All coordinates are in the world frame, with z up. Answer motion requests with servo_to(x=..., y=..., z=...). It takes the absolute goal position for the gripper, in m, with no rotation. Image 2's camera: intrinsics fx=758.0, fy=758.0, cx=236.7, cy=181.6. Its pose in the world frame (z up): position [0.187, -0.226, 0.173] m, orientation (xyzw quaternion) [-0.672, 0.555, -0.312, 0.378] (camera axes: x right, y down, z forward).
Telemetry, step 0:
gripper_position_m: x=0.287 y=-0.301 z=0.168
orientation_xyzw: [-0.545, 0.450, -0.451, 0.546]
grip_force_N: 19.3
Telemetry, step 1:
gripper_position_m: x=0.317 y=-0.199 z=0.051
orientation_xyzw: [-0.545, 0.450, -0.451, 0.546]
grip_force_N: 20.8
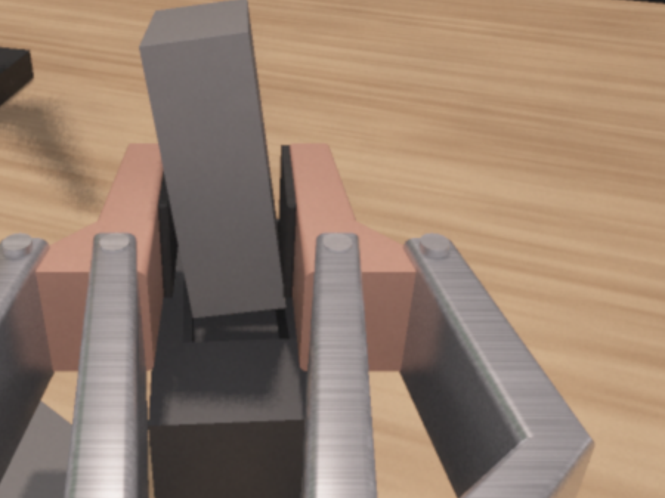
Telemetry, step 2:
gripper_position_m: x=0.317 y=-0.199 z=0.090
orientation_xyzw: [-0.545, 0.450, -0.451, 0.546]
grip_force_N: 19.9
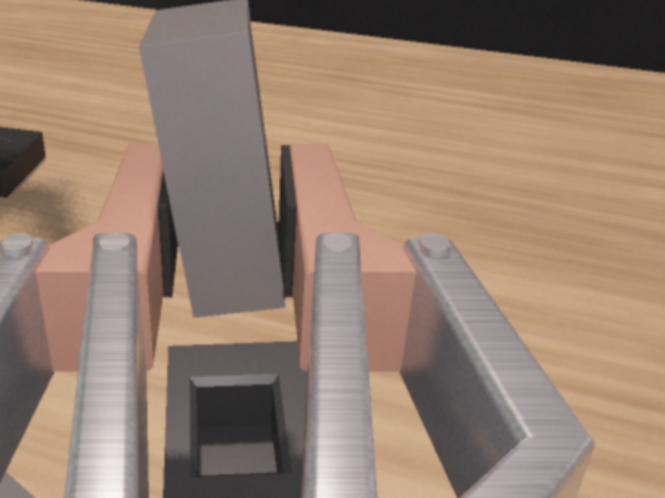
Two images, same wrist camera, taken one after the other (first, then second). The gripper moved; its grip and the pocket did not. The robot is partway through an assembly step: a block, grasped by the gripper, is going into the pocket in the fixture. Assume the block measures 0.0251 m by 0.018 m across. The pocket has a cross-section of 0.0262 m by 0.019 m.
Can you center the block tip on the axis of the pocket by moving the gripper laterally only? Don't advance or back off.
servo_to(x=0.316, y=-0.199, z=0.090)
